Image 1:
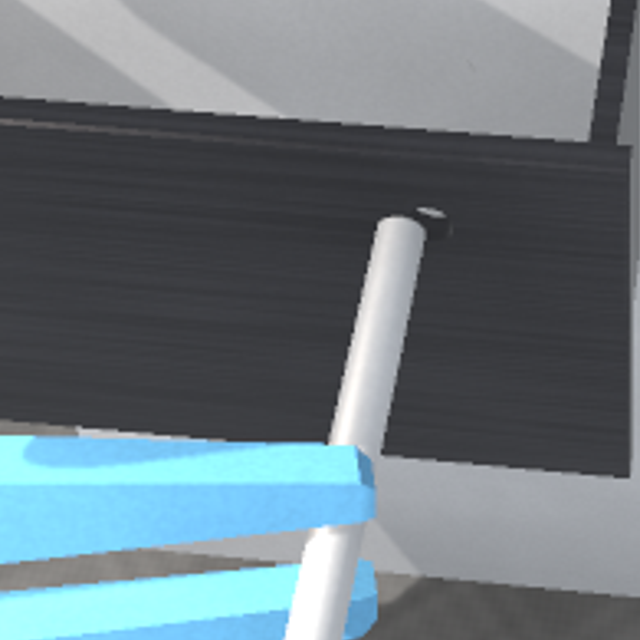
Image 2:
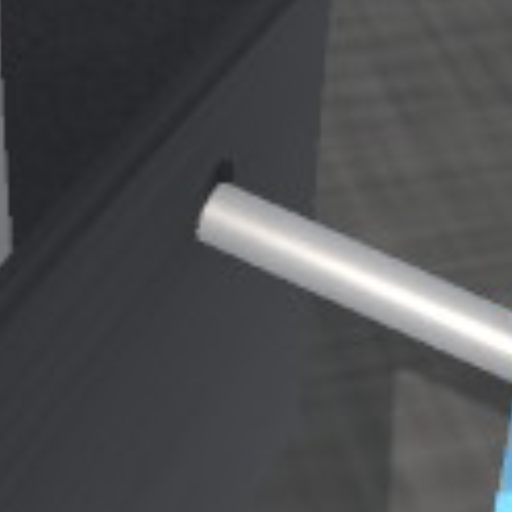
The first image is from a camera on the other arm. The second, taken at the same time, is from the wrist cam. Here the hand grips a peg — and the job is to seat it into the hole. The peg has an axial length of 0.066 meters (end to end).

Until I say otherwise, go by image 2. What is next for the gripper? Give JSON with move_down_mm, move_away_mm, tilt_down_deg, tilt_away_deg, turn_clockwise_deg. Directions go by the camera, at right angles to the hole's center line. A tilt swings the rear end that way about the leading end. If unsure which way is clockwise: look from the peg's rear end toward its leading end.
{"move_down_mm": -1.8, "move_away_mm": 1.9, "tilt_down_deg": -5, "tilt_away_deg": -5, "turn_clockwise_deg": 0}
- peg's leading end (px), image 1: (402, 227)
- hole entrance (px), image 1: (428, 224)
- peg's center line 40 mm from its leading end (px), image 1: (321, 602)
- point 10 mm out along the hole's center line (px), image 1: (410, 302)
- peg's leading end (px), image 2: (210, 210)
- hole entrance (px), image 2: (218, 188)
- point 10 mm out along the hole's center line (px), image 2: (328, 225)
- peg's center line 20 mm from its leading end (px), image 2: (433, 311)
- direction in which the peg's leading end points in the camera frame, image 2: [-0.91, -0.41, 0.02]
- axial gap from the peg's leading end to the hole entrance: 0.6 mm
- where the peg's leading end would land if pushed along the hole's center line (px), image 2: (203, 207)
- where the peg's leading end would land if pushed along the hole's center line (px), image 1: (403, 223)
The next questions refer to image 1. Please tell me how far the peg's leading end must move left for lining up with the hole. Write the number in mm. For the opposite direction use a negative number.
-2.6
